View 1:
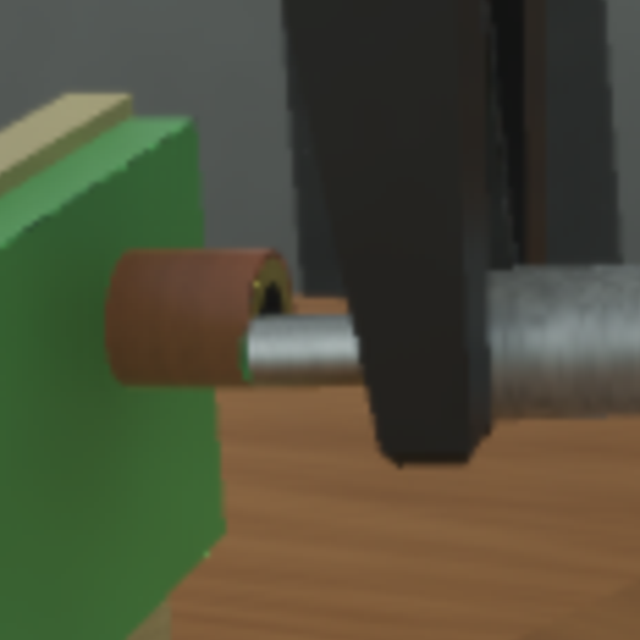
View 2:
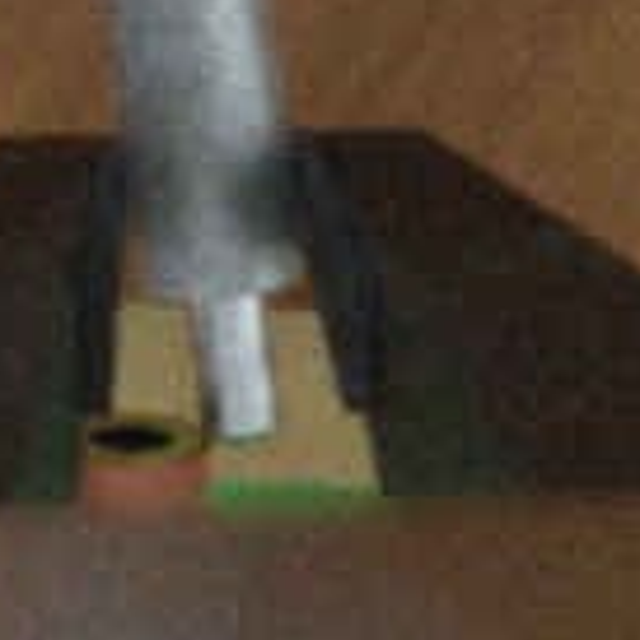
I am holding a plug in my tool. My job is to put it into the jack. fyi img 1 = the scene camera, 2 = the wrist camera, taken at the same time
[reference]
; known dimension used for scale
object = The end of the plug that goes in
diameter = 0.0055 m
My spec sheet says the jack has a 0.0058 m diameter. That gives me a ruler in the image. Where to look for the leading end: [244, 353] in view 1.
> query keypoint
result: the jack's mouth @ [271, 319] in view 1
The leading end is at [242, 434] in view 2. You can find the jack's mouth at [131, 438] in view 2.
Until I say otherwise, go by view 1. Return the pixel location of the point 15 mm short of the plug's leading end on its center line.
[437, 346]

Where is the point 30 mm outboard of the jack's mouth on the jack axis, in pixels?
[637, 322]

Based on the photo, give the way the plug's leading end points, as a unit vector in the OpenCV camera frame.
[-1.00, 0.05, 0.07]

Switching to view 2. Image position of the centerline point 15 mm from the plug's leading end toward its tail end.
[214, 220]

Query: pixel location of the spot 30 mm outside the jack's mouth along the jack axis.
[148, 0]

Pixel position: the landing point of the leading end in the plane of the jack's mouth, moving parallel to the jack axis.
[242, 440]

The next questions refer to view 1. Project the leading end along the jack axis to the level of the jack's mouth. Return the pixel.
[238, 353]

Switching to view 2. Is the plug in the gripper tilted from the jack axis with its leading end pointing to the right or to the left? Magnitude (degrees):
10° right

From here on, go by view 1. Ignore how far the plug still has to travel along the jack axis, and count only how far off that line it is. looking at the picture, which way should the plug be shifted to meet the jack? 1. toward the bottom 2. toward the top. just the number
2
